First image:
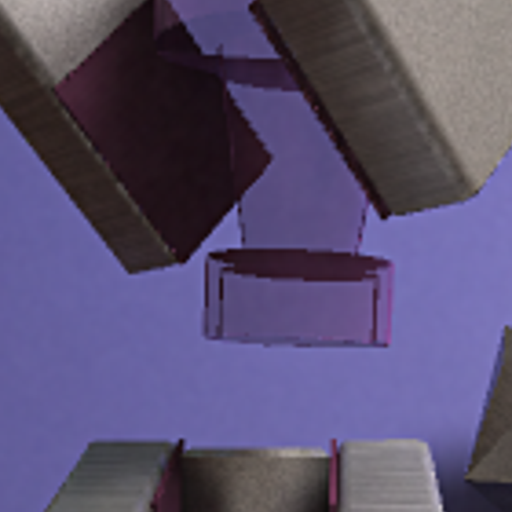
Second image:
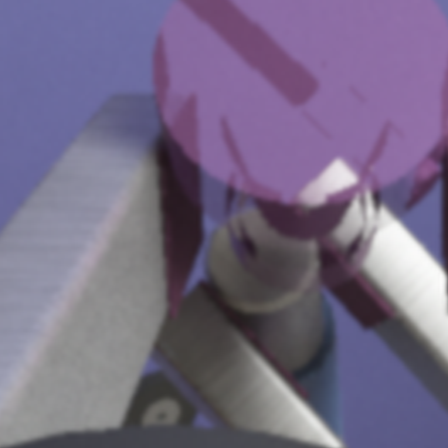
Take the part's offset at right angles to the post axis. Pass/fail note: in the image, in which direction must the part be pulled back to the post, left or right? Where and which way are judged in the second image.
Left
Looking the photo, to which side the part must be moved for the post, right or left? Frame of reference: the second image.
Left
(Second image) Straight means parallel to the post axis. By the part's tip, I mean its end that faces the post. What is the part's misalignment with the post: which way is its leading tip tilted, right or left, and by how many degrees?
Left, 3.3 degrees
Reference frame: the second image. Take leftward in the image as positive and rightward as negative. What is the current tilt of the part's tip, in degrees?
3.3°
